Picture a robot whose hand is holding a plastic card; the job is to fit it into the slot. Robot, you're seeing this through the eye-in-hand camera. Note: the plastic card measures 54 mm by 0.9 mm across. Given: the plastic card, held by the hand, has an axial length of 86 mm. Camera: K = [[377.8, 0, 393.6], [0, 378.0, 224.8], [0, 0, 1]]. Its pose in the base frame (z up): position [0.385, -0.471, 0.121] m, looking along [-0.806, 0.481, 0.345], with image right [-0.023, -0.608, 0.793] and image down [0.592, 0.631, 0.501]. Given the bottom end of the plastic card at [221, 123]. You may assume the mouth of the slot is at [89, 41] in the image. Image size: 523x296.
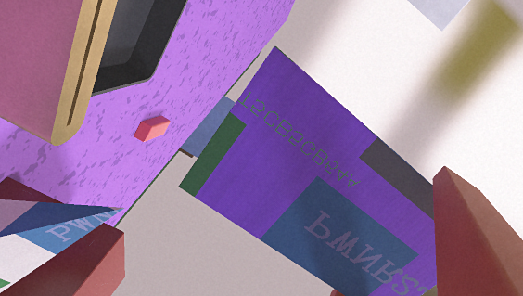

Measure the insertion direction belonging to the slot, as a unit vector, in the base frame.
[0.00, 0.00, -1.00]
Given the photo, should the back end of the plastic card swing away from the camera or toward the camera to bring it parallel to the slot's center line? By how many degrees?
toward, 1°
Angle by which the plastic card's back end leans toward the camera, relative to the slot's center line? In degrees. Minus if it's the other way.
-1
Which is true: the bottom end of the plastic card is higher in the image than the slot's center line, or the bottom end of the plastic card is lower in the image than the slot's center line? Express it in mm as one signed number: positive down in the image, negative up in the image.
-0.1
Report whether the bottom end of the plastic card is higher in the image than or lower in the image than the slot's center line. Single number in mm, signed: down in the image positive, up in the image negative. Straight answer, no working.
-0.1
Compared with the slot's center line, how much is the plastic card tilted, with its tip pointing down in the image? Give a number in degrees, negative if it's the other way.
-6
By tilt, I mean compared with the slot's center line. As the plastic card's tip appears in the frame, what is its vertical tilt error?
Tip tilted up
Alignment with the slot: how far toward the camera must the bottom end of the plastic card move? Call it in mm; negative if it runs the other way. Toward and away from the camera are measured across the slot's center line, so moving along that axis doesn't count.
-0.1
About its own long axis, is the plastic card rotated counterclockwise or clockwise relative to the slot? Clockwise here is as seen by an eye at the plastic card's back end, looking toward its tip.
clockwise
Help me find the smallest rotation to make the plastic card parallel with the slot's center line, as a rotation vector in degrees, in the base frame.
[5, -2, 0]
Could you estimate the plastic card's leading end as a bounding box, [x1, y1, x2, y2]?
[180, 49, 272, 183]
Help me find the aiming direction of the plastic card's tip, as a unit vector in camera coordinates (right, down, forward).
[-0.73, -0.58, -0.36]
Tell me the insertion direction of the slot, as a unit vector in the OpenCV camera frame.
[-0.79, -0.50, -0.35]
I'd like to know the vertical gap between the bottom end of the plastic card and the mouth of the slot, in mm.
34.2 mm
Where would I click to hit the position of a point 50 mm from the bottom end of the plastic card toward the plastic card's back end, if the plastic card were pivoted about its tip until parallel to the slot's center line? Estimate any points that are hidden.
[368, 215]
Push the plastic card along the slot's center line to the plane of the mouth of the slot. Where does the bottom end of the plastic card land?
[89, 41]
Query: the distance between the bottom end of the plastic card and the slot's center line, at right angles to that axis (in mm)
0.1 mm
